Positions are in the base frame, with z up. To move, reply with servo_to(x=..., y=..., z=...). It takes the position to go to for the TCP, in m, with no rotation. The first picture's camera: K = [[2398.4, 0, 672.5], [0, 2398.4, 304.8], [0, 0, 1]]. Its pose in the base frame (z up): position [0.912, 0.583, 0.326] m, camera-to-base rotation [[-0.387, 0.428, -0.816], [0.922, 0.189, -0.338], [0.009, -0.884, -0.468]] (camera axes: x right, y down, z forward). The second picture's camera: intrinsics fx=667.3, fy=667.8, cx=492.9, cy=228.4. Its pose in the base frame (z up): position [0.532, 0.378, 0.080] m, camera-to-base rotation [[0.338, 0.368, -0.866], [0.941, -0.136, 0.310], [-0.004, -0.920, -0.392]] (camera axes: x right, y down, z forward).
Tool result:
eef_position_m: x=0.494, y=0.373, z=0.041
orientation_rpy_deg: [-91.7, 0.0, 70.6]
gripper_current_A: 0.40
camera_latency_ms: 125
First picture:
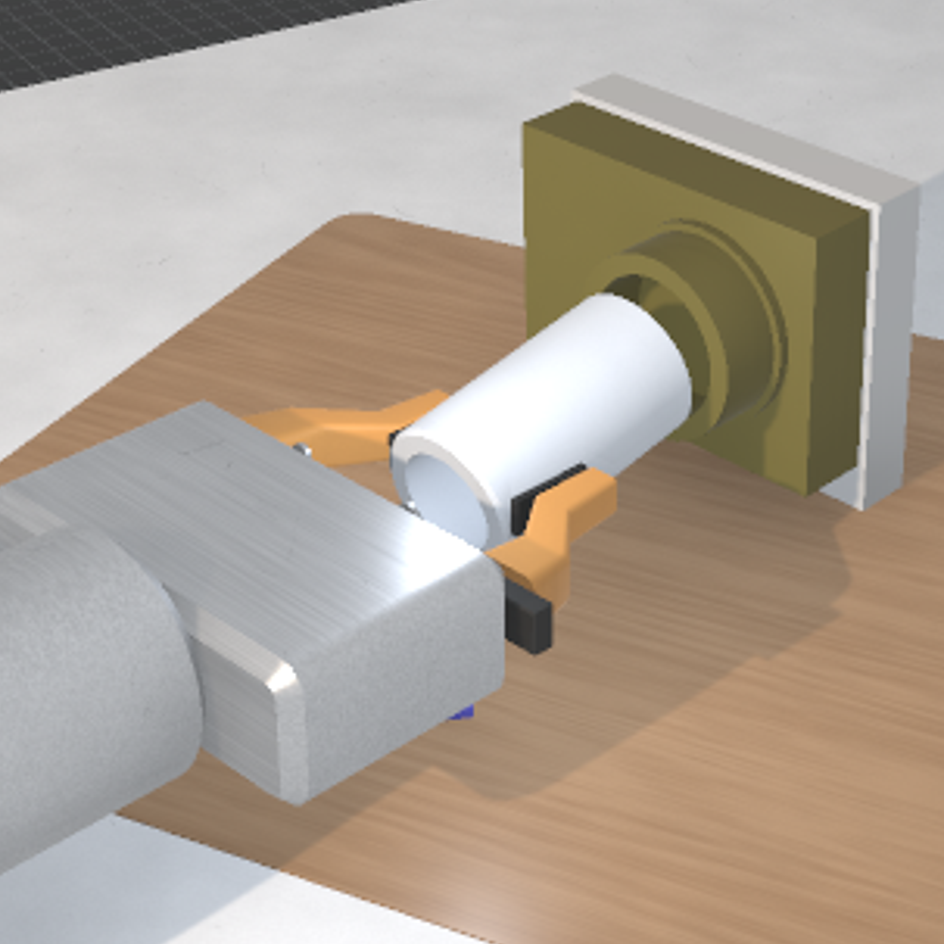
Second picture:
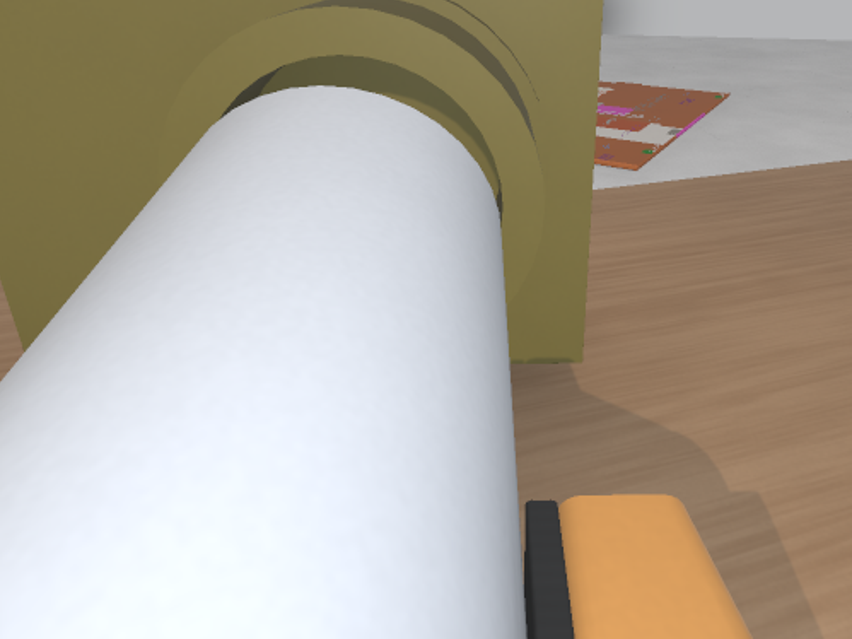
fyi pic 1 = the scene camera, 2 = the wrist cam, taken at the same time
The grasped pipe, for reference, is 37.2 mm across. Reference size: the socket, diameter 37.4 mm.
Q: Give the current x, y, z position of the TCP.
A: x=0.494, y=0.373, z=0.041
